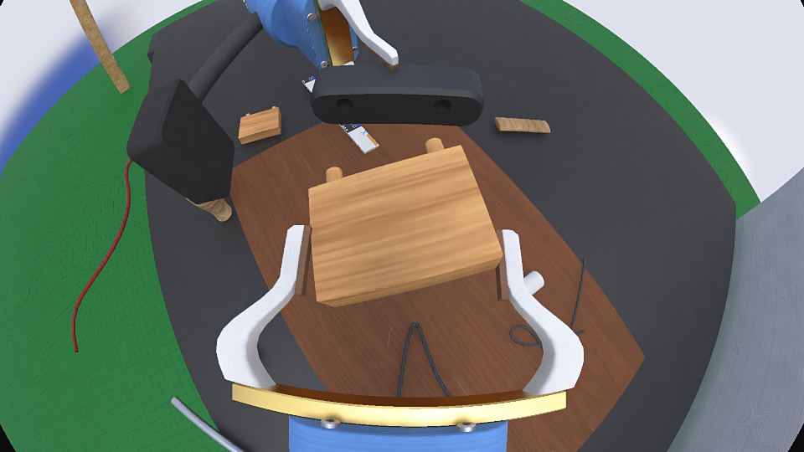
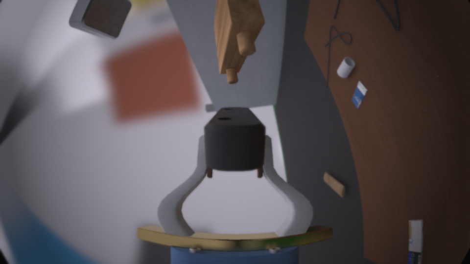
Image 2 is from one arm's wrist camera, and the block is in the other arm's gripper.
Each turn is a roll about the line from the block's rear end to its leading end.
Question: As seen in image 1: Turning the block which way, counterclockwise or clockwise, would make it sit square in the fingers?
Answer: clockwise
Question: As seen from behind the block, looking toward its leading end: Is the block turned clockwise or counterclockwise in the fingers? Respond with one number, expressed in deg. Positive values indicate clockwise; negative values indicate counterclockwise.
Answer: -11
